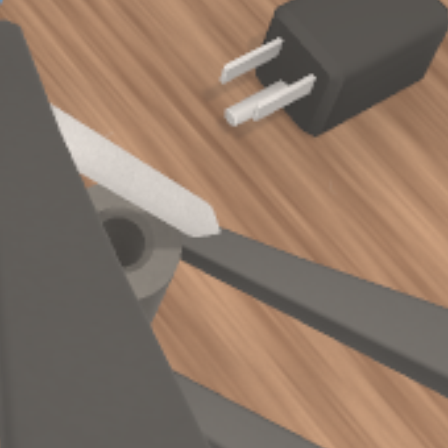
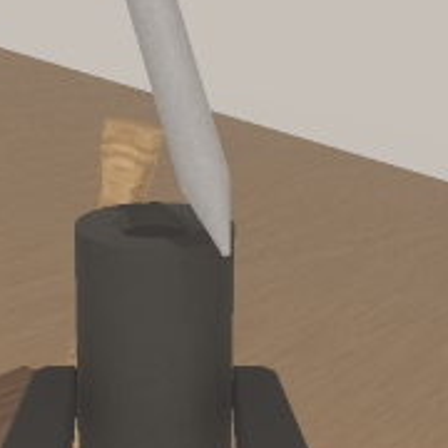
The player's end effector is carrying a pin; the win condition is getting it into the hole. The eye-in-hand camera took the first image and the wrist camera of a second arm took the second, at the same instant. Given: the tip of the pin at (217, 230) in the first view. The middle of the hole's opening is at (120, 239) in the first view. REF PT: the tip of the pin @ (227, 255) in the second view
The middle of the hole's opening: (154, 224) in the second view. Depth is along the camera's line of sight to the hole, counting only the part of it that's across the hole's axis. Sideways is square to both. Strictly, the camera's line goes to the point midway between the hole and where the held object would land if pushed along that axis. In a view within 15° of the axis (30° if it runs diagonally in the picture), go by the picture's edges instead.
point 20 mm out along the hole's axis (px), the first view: (141, 177)
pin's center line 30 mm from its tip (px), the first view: (100, 160)
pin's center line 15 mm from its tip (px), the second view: (174, 76)
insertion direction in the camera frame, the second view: [0.00, 0.96, 0.29]
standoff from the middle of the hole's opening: 0.3 mm
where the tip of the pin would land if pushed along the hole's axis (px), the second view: (226, 259)
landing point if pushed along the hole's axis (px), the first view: (217, 231)
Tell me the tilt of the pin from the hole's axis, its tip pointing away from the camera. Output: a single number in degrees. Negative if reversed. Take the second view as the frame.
-26.5
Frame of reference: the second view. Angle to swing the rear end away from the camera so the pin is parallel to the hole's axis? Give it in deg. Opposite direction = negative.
-26.5
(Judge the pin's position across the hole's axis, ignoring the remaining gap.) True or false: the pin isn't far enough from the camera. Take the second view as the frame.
True
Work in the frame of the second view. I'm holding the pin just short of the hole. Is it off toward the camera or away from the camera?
It's off toward the camera.
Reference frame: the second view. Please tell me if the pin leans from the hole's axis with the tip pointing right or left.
right
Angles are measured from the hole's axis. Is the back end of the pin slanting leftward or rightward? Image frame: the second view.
It slants leftward.
